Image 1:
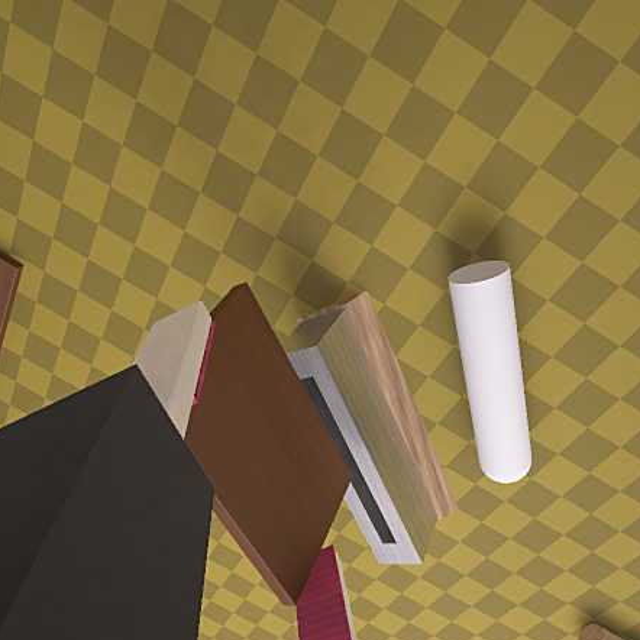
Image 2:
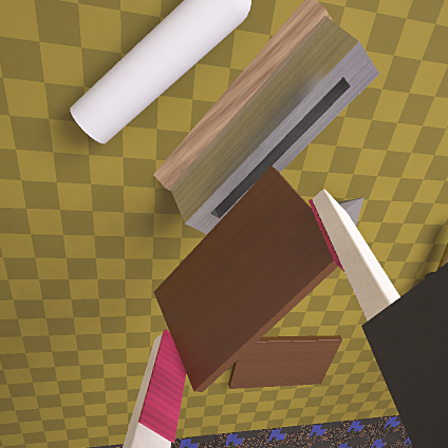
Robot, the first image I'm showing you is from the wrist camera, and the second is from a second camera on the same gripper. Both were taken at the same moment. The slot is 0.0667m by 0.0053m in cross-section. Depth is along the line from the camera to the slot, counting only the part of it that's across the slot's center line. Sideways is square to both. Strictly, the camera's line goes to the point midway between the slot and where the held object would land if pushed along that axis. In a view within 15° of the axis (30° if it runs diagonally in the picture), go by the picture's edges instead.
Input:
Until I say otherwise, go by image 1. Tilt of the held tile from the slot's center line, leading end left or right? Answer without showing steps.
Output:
left
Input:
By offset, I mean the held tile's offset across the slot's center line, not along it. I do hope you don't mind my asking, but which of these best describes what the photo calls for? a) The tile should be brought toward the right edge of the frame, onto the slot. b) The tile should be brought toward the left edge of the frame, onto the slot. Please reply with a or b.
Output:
a
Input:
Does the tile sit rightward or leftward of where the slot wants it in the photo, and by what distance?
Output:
Leftward, 24.3 mm
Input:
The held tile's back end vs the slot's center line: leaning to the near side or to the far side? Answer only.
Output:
far side
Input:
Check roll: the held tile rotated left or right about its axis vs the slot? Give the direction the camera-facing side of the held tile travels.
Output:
right
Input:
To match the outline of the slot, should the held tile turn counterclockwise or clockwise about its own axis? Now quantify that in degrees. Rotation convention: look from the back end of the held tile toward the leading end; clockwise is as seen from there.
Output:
2° counterclockwise
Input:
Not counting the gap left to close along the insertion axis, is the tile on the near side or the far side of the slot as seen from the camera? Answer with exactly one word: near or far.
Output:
near
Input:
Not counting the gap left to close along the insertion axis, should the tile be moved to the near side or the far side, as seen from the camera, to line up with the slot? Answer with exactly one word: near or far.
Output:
far
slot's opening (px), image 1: [350, 467]
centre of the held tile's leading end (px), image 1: [299, 389]
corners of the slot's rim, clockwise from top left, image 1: [297, 379], [312, 376], [396, 543], [382, 543]
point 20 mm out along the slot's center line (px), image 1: [327, 511]
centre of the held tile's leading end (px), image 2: [212, 233]
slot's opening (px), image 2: [276, 153]
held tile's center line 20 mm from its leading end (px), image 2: [234, 270]
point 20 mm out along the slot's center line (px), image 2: [300, 187]
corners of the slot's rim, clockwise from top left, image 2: [343, 76], [350, 86], [219, 218], [210, 213]
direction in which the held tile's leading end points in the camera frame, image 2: [-0.43, -0.66, 0.61]
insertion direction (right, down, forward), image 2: [-0.37, -0.72, 0.59]
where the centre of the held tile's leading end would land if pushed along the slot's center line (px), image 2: [204, 215]
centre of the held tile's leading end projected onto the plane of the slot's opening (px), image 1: [314, 369]
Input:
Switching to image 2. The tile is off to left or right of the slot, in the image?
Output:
Left
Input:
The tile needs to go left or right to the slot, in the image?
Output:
Right
